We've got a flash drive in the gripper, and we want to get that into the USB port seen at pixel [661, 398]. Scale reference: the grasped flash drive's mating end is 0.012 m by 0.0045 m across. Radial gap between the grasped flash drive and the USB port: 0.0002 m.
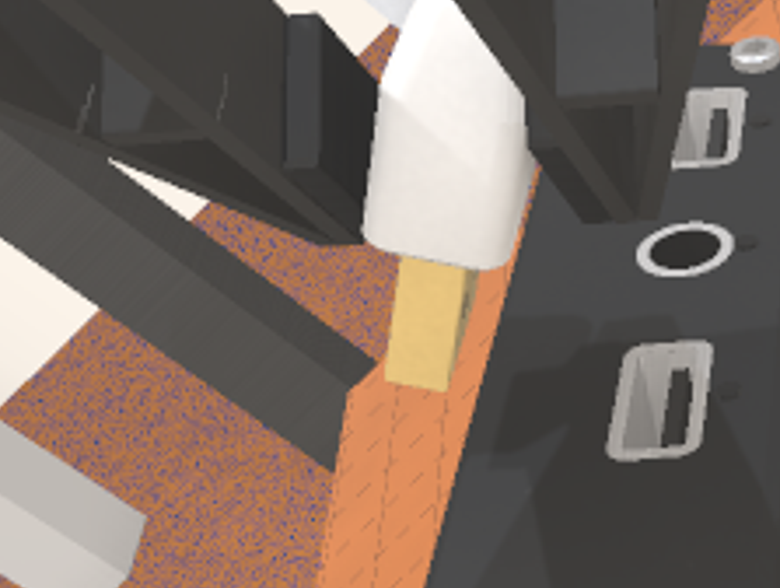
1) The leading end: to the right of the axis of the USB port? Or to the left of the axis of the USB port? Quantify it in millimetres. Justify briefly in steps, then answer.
Leading end at (430, 339), USB port at (661, 398)
Gap along the axis ≈ 8.4 mm
Pushed straight in, it lands at (456, 428)
Its miss has a component of 205.7 px left
Scale that way ≈ 13.42 px/mm
Offset = 205.7 / 13.42 = 15.3 mm
So: 15.3 mm left
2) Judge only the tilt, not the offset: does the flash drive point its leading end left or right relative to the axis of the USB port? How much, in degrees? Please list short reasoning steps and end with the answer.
Leading end at (430, 339)
20 mm back along its center line: (464, 111)
If it were straight, that would be at (360, 103)
The difference has a component of 99.4 px right
At about 15.17 px/mm, that's 99.4 / 15.17 = 6.6 mm
Its rear end leans asin(6.6 / 20) = 19° that way, so its leading end points left
So: 19° left
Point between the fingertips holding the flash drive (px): (489, 163)
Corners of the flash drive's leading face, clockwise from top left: (415, 287), (475, 299), (446, 395), (382, 383)
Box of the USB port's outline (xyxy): [620, 348, 699, 451]
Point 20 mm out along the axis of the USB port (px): (613, 177)
